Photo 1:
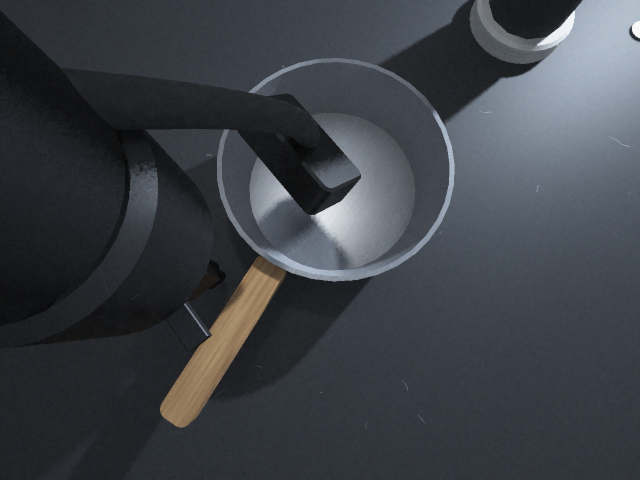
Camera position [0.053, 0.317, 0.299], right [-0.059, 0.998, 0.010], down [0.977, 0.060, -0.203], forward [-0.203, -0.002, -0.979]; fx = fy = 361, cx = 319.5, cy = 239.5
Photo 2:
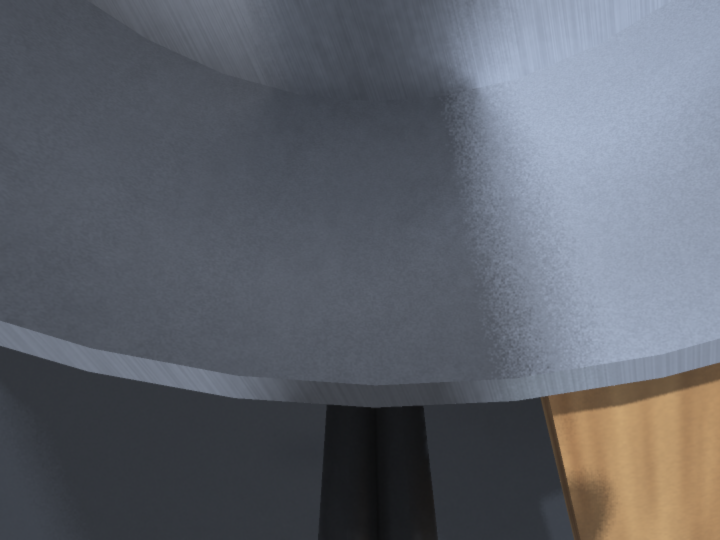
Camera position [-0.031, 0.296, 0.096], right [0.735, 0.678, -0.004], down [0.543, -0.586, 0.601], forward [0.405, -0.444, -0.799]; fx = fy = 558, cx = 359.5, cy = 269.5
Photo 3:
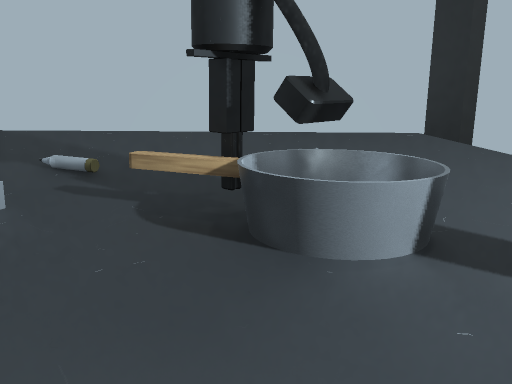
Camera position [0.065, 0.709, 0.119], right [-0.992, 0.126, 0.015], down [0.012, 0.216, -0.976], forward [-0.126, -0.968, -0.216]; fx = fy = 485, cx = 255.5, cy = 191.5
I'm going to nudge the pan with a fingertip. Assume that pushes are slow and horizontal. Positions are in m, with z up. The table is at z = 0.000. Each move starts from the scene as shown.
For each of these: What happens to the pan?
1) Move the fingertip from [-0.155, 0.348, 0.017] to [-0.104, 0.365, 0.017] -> It slides, and turns clockwise by about 15° (seen from above).
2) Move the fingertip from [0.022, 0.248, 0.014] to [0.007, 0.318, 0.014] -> It slides, and turns counterclockwise by about 25° (seen from above).
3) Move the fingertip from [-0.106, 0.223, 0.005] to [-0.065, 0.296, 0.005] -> It slides along with almost no turn.
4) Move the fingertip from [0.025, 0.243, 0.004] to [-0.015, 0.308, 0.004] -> It slides, and turns counterclockwise by about 10° (seen from above).
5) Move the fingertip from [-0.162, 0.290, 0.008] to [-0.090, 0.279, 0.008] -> It slides, and turns counterclockwise by about 20° (seen from above).
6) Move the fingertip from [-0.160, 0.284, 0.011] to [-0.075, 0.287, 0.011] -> It slides, and turns counterclockwise by about 20° (seen from above).
